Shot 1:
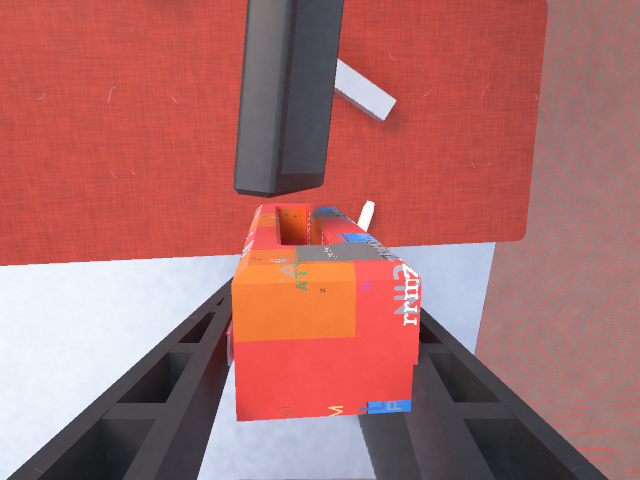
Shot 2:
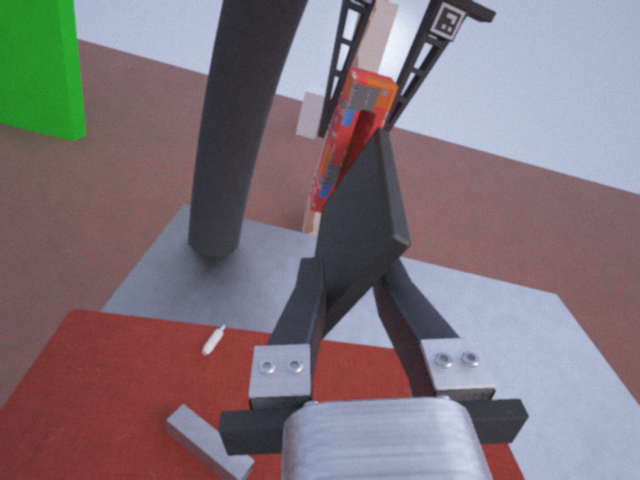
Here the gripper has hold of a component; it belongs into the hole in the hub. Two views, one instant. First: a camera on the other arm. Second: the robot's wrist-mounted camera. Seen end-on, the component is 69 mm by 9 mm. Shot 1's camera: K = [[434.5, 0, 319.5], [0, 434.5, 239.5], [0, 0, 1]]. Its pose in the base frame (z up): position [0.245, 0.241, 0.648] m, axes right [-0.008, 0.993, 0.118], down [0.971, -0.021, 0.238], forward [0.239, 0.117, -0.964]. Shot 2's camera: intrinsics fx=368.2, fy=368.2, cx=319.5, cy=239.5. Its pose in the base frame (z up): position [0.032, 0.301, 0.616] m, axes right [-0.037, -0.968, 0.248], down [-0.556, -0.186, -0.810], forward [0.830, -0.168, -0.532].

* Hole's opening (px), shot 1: (297, 219)
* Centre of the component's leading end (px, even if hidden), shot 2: (353, 172)
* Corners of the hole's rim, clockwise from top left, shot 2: (360, 110), (375, 114), (342, 207), (329, 204)
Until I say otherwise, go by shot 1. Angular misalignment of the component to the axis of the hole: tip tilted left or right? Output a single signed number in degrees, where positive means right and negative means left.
-6
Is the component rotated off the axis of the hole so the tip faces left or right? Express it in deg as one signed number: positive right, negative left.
-6
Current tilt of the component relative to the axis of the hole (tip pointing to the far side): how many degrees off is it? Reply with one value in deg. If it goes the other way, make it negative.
0
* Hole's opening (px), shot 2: (350, 162)
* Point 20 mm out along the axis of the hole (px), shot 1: (297, 145)
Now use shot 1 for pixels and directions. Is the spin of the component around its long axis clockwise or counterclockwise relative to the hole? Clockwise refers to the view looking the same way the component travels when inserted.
Clockwise
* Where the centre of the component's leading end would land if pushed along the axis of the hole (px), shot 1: (290, 218)
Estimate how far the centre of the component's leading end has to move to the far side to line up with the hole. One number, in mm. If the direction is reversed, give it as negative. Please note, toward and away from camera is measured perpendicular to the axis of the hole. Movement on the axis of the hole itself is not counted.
-3
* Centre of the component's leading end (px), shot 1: (289, 189)
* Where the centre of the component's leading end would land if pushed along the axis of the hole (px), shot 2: (352, 167)
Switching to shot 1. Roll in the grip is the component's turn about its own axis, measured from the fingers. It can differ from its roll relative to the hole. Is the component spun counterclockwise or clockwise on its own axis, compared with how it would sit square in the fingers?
Clockwise
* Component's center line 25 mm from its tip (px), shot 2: (352, 190)
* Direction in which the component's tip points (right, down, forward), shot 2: [0.08, -0.58, 0.81]
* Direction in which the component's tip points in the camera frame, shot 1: [-0.11, 0.98, 0.17]
